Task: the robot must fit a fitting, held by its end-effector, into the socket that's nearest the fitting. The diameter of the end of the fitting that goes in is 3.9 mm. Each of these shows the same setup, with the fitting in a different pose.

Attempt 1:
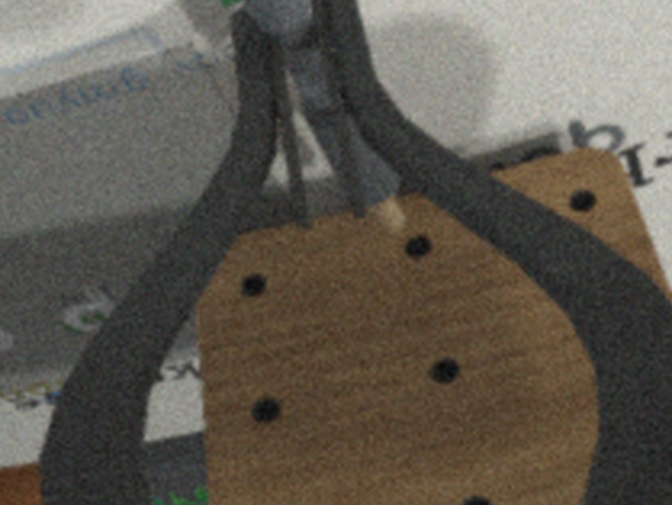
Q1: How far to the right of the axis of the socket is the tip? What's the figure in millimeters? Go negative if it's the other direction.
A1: -2.4

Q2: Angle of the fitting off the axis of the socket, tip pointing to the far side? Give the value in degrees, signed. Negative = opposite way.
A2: 2

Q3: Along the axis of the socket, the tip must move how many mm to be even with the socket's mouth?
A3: 4.8 mm

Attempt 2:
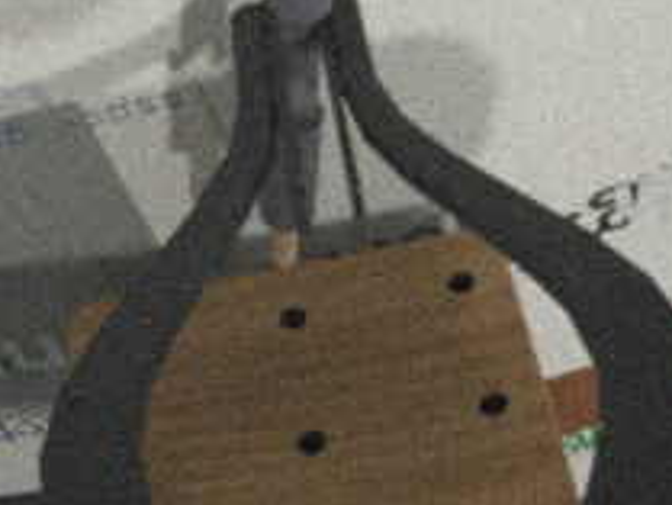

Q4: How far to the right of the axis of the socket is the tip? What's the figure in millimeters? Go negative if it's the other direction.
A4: 0.9

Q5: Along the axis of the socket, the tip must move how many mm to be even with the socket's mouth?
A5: 10.6 mm

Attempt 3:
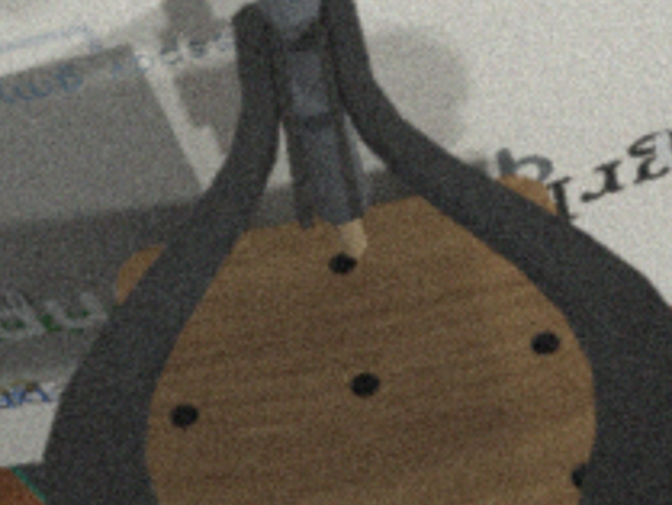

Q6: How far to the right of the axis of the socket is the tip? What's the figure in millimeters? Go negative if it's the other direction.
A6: 2.3

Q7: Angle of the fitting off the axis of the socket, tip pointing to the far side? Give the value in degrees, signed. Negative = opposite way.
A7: 1

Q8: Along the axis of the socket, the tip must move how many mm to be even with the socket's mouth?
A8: 5.1 mm

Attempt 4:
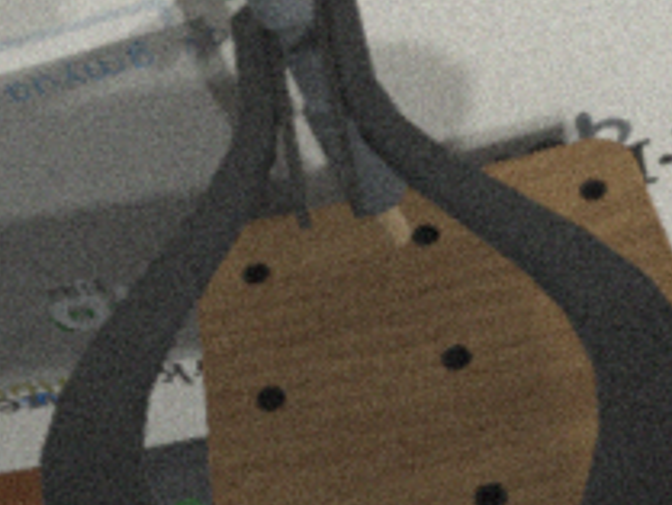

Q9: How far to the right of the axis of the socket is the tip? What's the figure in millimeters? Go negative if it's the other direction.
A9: -3.8

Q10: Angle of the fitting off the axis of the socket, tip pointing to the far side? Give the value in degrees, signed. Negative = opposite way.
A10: 1

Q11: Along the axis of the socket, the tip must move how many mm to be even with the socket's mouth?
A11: 0.8 mm

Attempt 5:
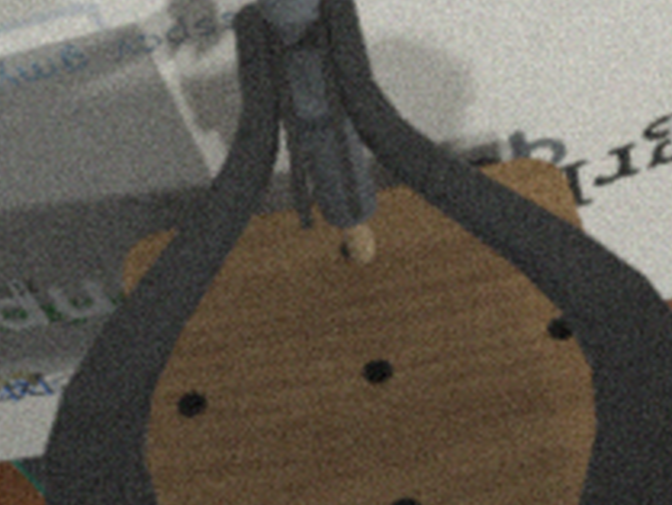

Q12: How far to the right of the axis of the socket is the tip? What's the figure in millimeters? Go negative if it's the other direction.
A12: 1.3

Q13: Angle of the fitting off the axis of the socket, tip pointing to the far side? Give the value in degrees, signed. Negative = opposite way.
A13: -1

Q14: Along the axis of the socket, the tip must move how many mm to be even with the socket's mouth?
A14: 0.2 mm
